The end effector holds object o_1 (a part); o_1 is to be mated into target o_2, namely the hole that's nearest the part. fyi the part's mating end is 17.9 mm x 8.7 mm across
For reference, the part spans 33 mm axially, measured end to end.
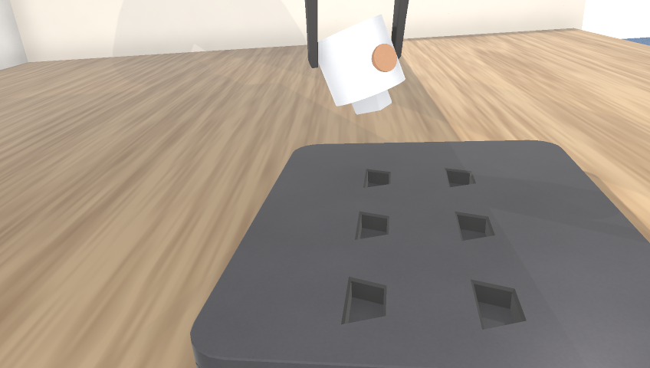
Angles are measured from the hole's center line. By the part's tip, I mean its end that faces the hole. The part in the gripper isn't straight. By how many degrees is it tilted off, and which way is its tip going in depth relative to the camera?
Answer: 6.4°, tip toward the camera

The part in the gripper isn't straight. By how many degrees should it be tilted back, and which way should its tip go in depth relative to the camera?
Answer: 6.4°, tip away from the camera

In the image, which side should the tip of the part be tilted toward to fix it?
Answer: Left

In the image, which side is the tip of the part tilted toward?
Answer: Right
